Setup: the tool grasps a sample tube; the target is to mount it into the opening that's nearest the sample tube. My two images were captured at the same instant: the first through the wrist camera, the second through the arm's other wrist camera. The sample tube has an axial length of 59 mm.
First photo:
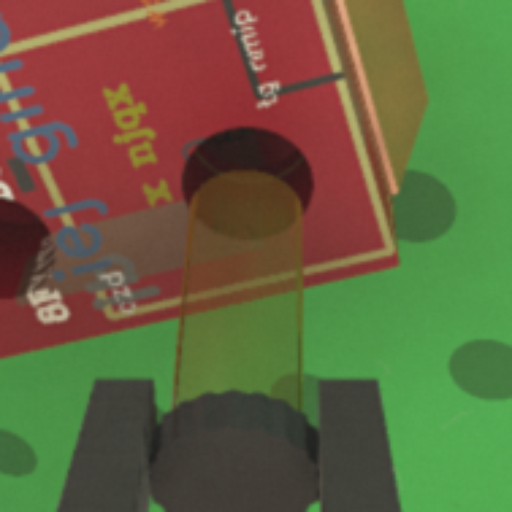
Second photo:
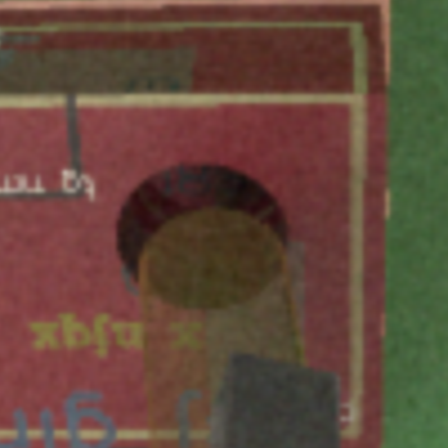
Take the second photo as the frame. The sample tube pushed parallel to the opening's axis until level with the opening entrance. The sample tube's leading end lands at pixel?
(214, 242)
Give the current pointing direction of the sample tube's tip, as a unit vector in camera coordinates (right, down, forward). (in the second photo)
[-0.12, -0.59, 0.80]
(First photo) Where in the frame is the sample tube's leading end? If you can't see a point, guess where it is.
(246, 211)
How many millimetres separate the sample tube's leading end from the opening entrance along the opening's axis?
6.0 mm
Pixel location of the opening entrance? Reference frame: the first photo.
(247, 184)
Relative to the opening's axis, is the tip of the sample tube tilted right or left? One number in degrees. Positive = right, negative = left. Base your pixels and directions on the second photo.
-7
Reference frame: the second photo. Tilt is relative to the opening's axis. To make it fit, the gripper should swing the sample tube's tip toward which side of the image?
Right
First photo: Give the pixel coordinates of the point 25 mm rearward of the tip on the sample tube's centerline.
(241, 312)
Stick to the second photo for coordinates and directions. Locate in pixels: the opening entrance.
(202, 238)
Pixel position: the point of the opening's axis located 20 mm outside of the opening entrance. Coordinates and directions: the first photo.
(243, 248)
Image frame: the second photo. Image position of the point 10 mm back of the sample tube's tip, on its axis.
(218, 312)
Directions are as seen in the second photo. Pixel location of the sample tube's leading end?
(212, 266)
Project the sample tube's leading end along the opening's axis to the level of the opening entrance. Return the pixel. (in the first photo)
(247, 193)
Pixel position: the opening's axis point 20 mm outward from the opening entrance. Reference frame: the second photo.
(193, 325)
